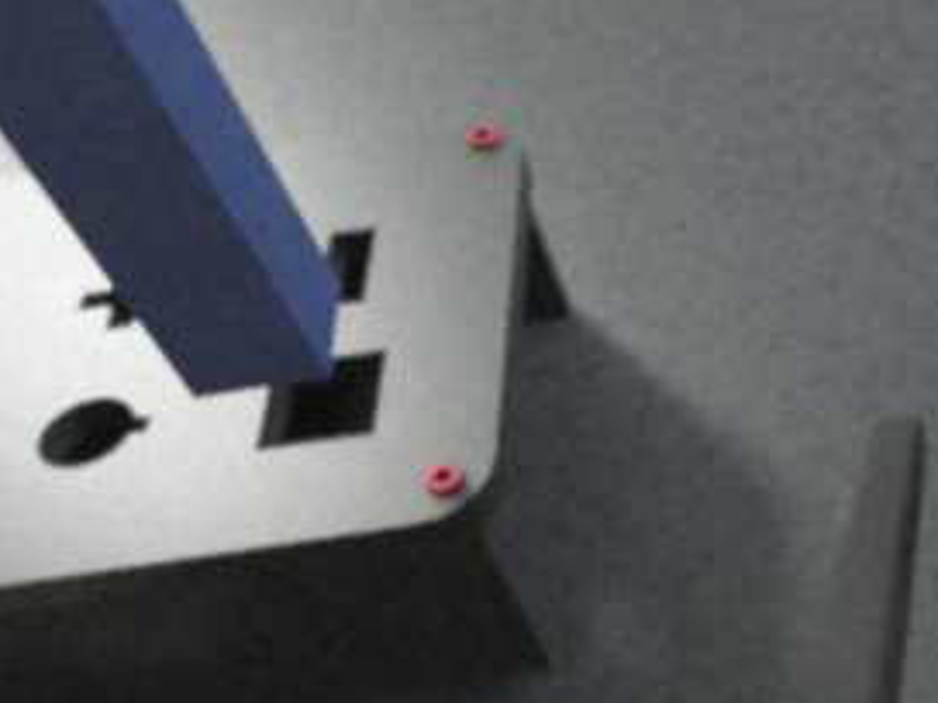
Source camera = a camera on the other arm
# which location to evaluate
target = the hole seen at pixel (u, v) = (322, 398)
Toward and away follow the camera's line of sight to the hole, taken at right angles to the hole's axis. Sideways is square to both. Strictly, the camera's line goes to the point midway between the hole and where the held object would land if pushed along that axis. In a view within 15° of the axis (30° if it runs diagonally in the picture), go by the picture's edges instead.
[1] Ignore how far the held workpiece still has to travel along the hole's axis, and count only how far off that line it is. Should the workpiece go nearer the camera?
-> No
